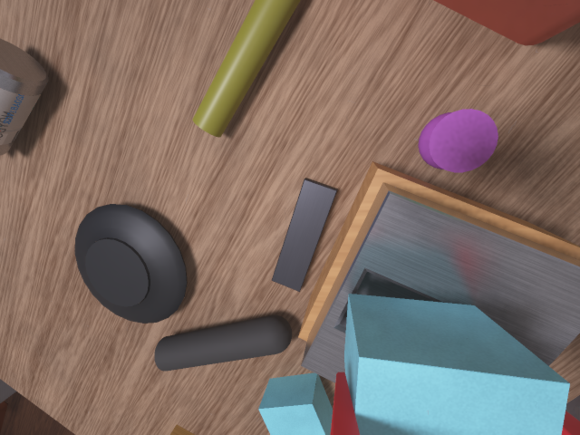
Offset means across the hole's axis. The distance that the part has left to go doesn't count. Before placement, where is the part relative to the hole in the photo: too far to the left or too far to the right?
It's too far to the left.
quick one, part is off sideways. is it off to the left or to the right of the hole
to the left
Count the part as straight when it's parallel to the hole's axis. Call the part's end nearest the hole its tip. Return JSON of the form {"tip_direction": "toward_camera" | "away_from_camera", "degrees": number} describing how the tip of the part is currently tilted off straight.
{"tip_direction": "away_from_camera", "degrees": 8}
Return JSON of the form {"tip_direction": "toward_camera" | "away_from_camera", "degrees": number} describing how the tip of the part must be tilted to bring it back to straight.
{"tip_direction": "toward_camera", "degrees": 8}
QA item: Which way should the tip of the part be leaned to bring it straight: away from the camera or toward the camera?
The tip should be leaned 8° toward the camera.
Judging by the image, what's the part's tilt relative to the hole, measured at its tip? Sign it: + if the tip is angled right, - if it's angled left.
-7°
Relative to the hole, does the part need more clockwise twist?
Yes.
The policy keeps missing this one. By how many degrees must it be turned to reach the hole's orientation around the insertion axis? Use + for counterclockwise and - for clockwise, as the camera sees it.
-20°
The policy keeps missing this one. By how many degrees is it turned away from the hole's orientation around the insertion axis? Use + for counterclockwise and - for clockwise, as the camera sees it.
20°
